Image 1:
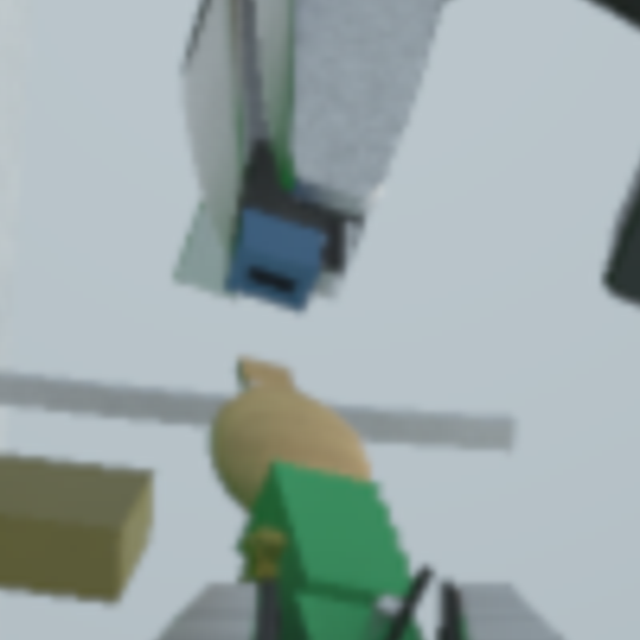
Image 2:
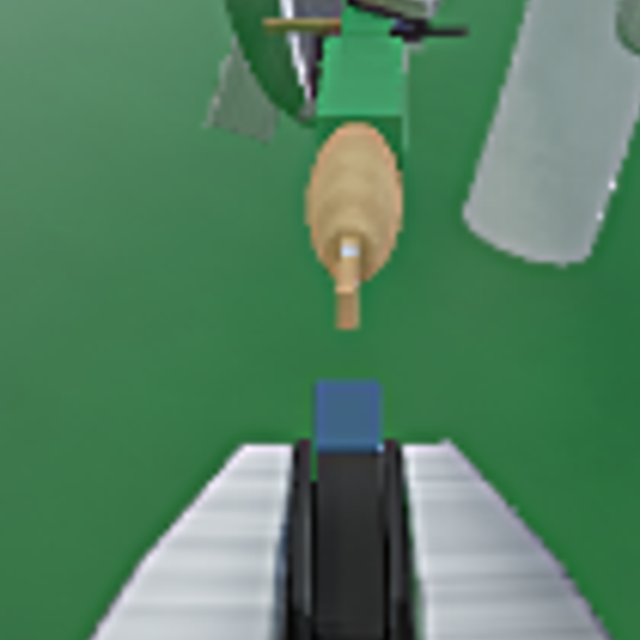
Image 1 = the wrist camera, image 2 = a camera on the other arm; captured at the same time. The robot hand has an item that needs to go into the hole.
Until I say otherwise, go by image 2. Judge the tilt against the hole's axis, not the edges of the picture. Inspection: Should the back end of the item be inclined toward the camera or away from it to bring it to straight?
The back end should be inclined 11° away from the camera.
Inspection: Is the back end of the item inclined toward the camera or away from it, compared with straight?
The back end is inclined 11° toward the camera.
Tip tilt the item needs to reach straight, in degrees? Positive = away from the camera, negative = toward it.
-11°
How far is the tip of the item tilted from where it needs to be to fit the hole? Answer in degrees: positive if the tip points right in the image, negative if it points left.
-3°
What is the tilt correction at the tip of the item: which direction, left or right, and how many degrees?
Right, 3°
